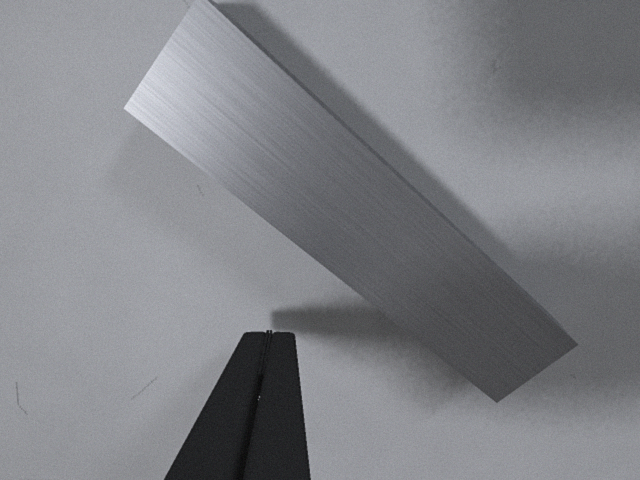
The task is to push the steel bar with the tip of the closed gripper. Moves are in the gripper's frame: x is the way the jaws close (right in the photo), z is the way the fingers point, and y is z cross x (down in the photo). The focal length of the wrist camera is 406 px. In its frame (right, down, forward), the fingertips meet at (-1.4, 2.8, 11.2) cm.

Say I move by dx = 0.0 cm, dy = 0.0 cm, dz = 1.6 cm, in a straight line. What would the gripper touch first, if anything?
The table
